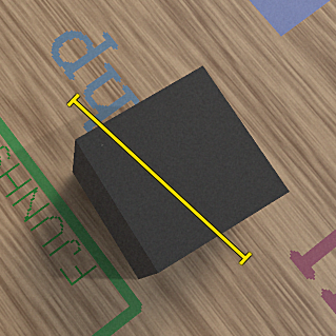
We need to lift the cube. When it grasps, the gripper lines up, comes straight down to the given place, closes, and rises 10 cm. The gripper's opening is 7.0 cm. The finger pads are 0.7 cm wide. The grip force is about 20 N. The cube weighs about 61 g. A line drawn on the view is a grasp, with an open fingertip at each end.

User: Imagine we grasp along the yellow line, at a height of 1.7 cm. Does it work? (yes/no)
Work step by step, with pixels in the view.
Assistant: Open fingertips: (73, 100) and (245, 258)
Way in: clear.
The fingers overlap it by 2.4 cm from their tips.
Width at the pads: 4.3 cm
Once gripped, the pads press on it about 15° from head-on.
Weight: about 61 g
Center of mass: (168, 180), 0.2 cm horizontally from the middle of where it's gripped
The pads can hold that.
Answer: yes
